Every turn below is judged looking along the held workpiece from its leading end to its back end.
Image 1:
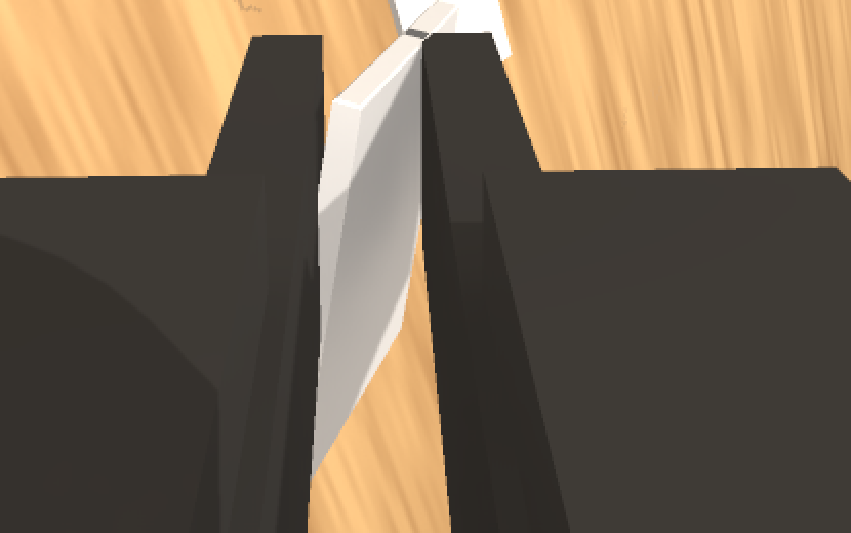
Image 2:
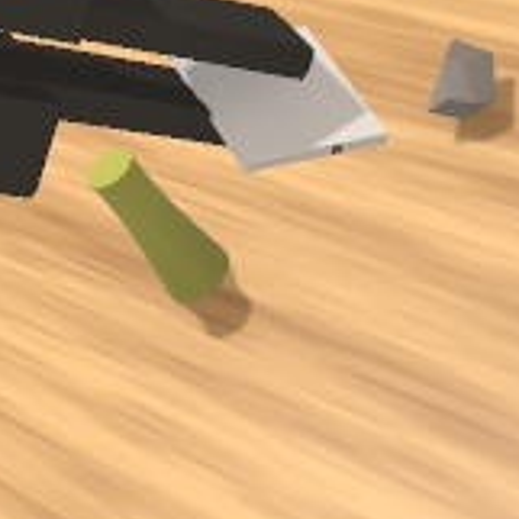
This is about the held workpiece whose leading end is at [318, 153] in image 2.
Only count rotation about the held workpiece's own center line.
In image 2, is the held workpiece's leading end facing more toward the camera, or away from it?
toward
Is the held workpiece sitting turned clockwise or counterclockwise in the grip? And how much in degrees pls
20.1° counterclockwise
